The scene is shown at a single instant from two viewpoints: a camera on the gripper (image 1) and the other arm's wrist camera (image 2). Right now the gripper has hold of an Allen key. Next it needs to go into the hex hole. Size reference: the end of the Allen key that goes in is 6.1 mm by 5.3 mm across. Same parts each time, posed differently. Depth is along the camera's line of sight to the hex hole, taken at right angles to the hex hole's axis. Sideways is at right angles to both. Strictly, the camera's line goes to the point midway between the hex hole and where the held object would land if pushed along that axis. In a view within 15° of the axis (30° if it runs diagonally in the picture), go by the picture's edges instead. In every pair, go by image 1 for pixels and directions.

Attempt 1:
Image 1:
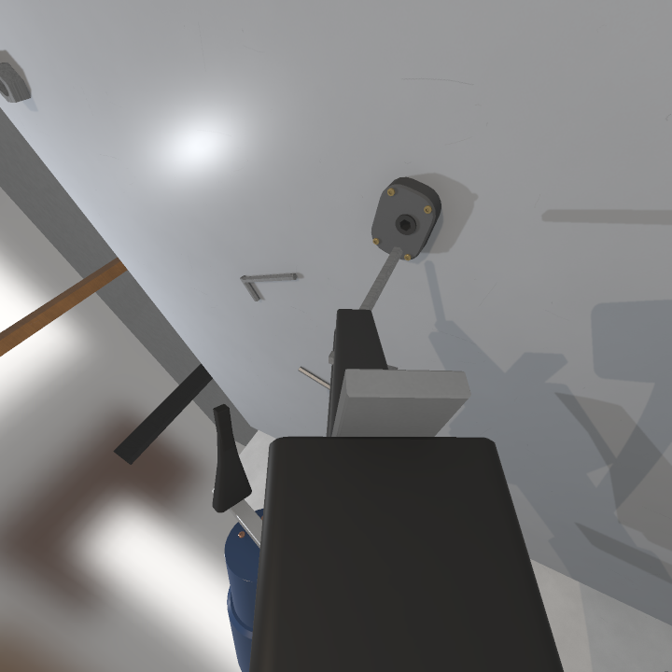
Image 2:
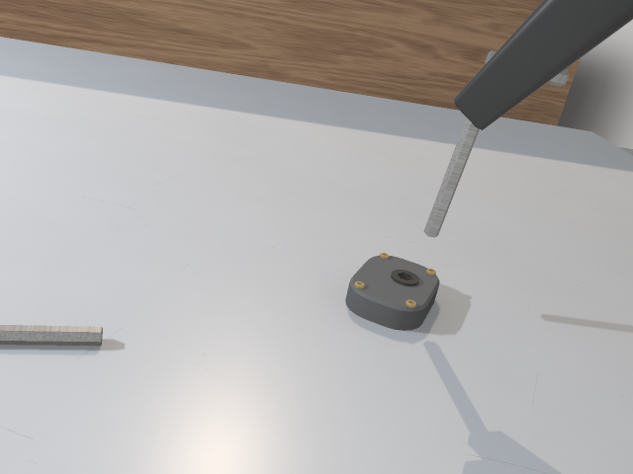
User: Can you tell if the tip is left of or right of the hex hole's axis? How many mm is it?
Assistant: Right, 5 mm

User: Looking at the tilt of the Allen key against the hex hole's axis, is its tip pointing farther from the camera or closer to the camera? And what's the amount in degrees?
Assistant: Closer, 2.6°

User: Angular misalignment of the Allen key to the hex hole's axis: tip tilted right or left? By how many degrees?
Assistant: Left, 6.1°
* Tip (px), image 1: [397, 250]
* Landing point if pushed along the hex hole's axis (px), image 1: [413, 229]
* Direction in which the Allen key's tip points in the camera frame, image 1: [0.44, -0.75, 0.49]

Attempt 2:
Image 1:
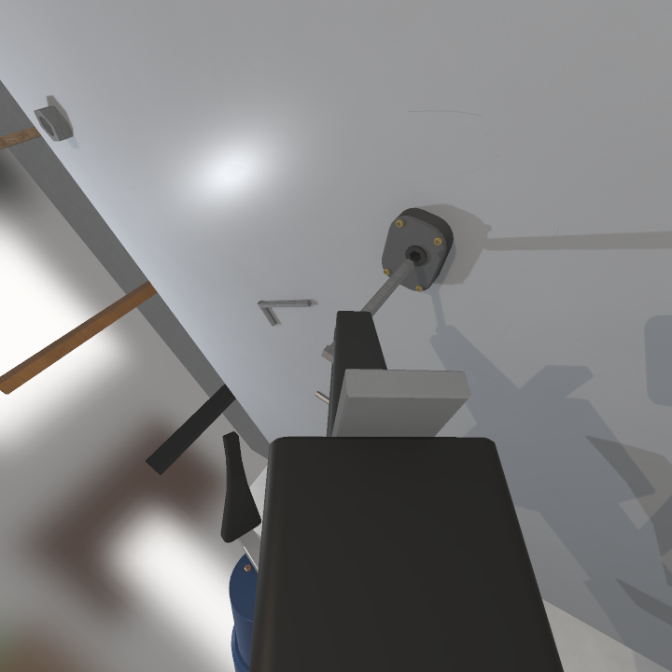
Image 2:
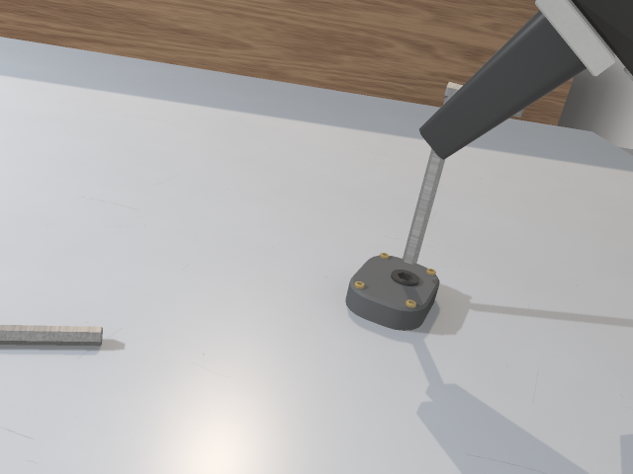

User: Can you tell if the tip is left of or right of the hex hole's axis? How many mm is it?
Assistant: 0 mm

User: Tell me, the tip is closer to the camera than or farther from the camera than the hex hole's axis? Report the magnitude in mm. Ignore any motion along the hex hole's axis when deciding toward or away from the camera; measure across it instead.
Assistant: 0 mm

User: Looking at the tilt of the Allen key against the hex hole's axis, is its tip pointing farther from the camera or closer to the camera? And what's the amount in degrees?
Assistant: 0.0°

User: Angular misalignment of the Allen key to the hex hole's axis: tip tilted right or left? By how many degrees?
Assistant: 0.0°
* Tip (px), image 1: [409, 263]
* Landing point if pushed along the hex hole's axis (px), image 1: [415, 256]
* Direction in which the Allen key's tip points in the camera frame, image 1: [0.56, -0.64, 0.52]

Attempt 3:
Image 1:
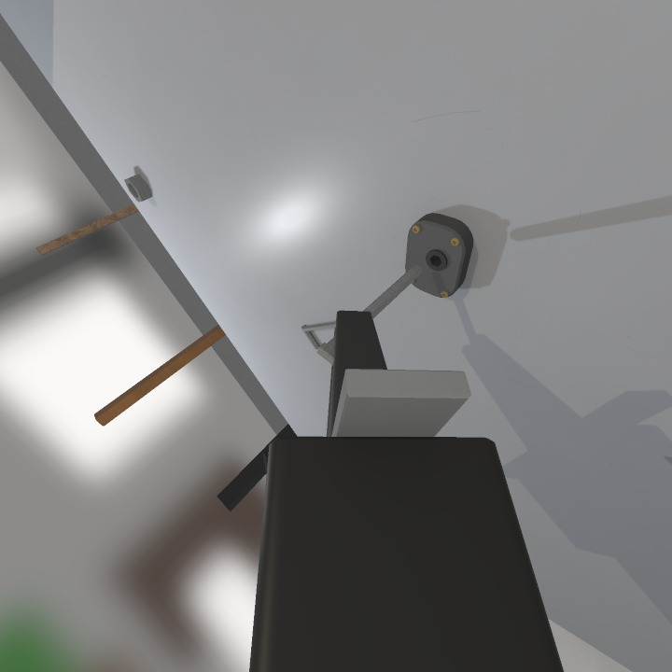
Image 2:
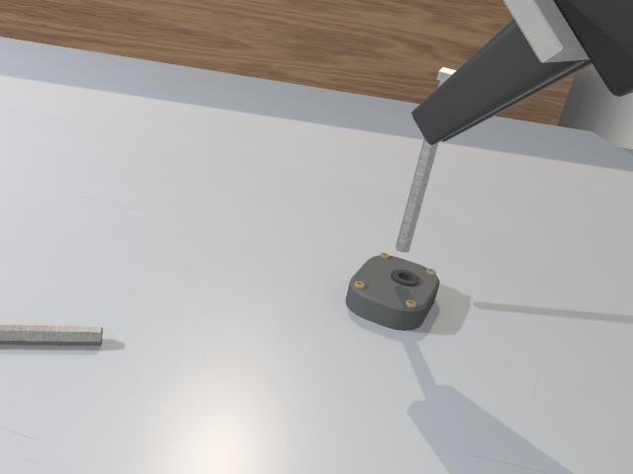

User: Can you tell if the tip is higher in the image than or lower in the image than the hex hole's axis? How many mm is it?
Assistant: Higher, 3 mm

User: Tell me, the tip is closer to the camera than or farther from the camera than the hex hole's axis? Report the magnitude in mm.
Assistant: Farther, 2 mm

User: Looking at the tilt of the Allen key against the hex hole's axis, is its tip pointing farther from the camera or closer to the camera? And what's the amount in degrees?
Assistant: Farther, 1.5°

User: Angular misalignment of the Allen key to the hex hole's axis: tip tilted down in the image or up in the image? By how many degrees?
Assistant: Down, 0.9°
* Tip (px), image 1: [417, 269]
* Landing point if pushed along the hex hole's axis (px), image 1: [428, 258]
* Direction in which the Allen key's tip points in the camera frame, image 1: [0.64, -0.58, 0.50]
